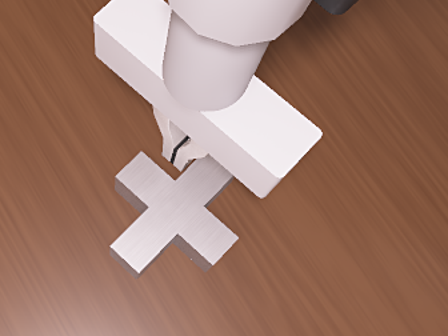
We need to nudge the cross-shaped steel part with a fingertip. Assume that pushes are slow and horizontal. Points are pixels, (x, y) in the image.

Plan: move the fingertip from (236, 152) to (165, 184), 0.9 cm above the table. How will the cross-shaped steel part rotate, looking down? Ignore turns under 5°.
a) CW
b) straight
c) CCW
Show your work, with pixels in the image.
In the image, it goes mostly left.
The center of mass is at (173, 212).
The push's line passes above the center of mass.
Pushing left, above the center of mass, turns it counterclockwise.
Answer: c
